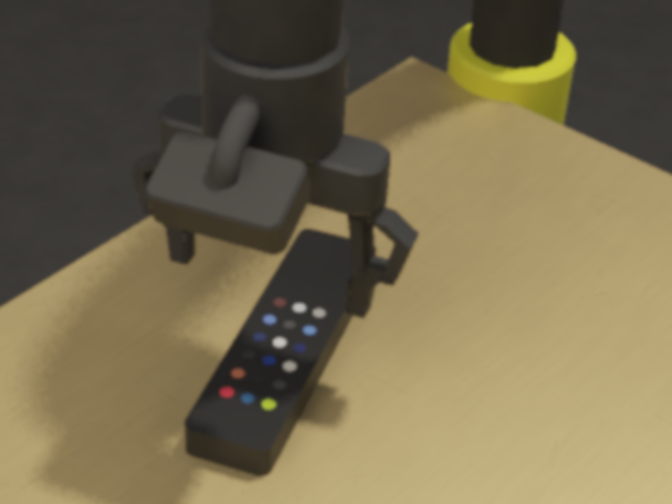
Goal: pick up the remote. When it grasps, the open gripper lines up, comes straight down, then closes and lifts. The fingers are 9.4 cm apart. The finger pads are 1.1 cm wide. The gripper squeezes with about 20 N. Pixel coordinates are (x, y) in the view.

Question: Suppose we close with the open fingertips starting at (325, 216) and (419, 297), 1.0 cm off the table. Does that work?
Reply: No
